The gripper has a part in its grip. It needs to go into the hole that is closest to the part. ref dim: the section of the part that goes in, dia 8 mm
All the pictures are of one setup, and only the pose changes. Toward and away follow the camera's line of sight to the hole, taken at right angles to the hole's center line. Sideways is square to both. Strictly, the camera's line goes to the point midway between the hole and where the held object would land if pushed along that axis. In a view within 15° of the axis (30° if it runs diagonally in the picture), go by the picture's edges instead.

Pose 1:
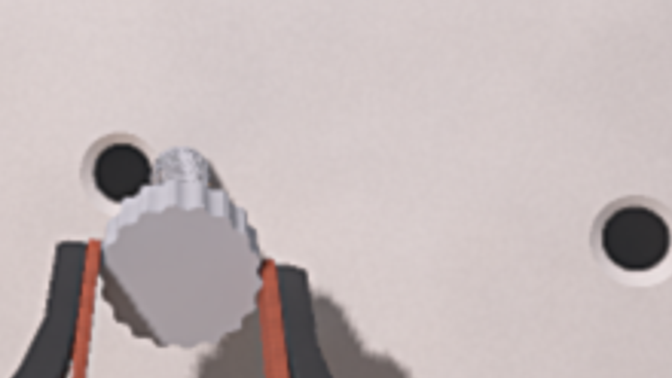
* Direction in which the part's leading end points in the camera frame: [0.04, -0.31, 0.95]

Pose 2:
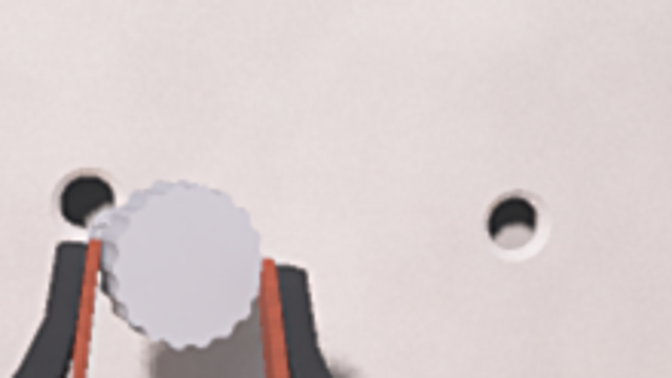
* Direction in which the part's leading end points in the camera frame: [-0.33, 0.06, 0.94]

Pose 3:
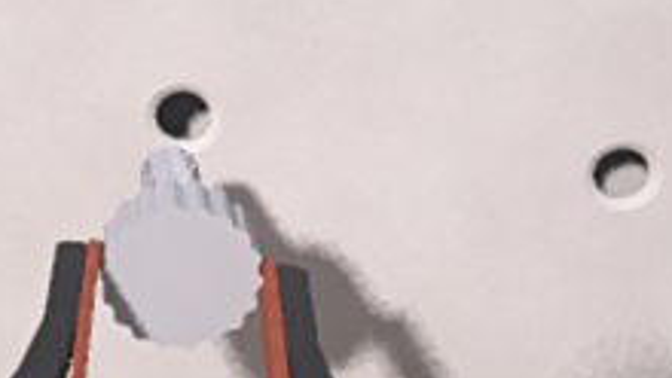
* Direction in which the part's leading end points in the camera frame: [-0.02, -0.31, 0.95]

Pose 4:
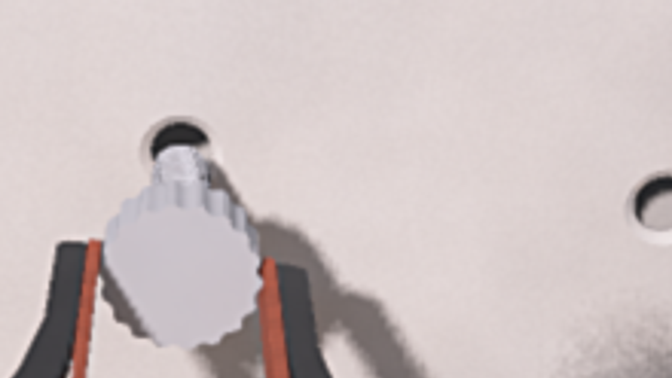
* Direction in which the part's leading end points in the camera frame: [0.04, -0.31, 0.95]

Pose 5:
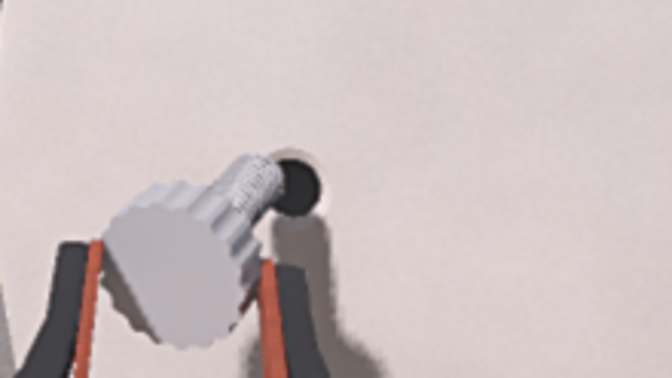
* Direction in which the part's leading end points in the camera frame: [0.44, -0.28, 0.85]

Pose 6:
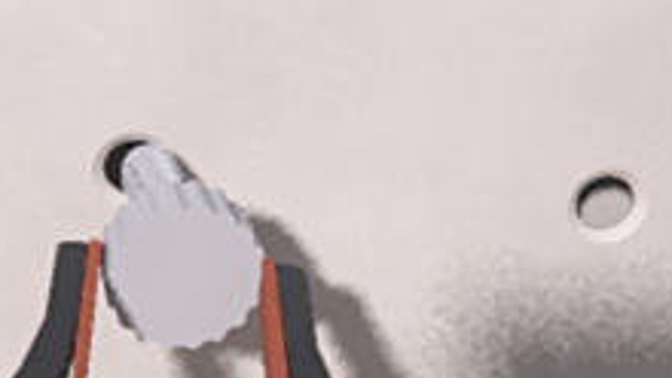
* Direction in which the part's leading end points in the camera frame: [-0.13, -0.32, 0.94]

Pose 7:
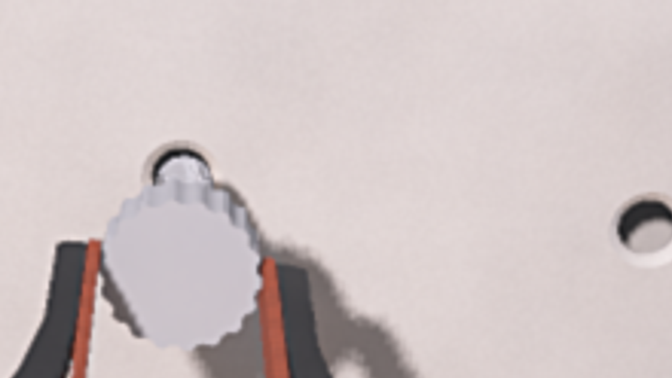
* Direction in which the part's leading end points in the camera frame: [0.06, -0.24, 0.97]
